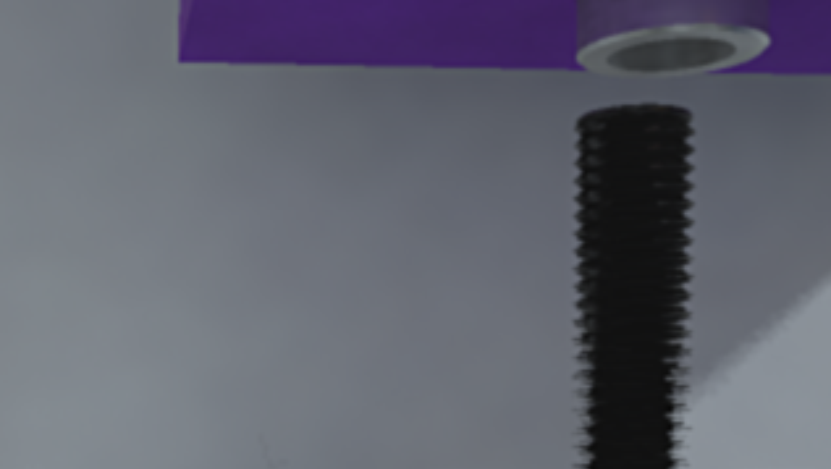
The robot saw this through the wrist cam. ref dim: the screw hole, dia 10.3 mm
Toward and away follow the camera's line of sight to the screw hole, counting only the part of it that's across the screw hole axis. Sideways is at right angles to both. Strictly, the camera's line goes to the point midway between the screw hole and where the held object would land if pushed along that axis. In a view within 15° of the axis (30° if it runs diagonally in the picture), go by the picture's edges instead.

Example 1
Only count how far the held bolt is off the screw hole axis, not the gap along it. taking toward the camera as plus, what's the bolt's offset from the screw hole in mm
-1.5 mm

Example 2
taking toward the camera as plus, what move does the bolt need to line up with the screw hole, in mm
+1.5 mm

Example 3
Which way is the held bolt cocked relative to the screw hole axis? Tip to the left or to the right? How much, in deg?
Right, 1°
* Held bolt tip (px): (634, 116)
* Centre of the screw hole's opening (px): (670, 55)
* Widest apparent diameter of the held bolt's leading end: 118 px
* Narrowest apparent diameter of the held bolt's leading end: 24 px
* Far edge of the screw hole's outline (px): (669, 70)
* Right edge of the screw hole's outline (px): (736, 49)
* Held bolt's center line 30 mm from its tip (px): (630, 454)
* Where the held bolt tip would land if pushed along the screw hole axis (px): (633, 63)
